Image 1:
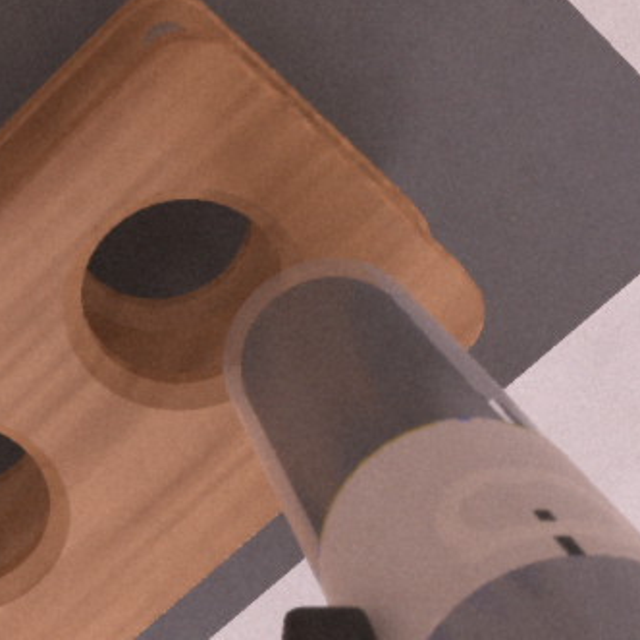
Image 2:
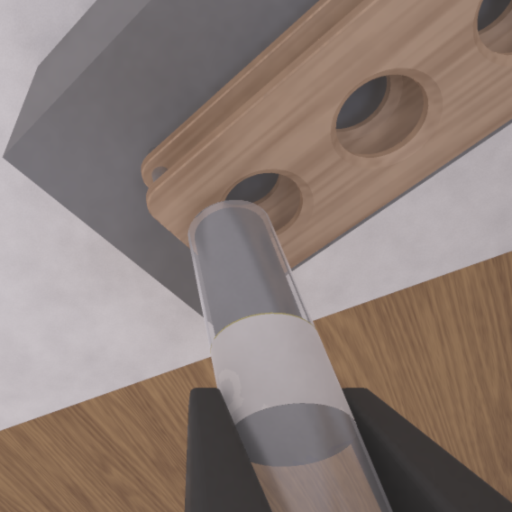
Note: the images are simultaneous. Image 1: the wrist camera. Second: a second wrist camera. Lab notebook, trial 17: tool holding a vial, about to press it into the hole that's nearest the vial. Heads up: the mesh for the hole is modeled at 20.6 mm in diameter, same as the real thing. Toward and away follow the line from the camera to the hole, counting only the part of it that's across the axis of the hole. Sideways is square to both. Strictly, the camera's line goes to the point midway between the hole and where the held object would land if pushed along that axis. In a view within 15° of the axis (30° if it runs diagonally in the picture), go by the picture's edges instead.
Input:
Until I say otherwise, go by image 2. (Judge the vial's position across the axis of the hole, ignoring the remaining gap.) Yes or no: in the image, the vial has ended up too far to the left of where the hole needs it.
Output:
Yes
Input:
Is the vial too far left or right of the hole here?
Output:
left
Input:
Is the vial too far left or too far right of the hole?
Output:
left
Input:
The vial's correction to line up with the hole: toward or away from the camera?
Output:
Away
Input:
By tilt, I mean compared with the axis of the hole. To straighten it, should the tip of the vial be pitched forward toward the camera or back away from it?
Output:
The tip should be pitched back away from the camera.
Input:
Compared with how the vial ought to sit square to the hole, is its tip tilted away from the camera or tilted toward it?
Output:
Toward it
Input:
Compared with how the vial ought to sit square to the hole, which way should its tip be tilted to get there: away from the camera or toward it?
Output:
Away from the camera
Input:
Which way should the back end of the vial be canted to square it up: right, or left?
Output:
It should be canted right.
